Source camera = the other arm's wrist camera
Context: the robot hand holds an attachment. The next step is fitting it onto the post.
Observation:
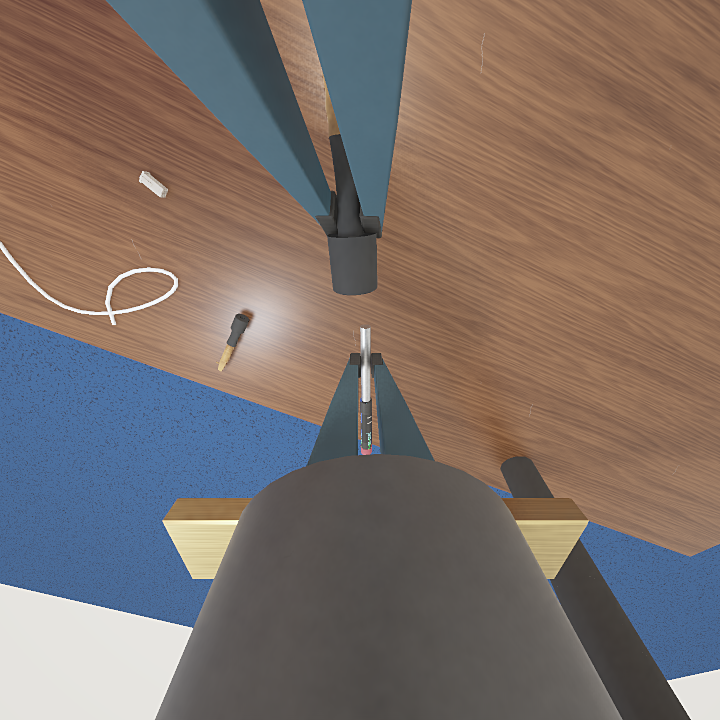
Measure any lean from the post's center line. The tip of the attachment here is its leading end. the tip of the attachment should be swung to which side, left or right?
left

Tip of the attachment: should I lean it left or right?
Left.

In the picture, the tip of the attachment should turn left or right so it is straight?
left

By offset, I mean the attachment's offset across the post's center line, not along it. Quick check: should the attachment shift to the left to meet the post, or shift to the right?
It should shift to the right.

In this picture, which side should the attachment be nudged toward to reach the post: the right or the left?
It should be nudged toward the right.

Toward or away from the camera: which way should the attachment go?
Away from the camera
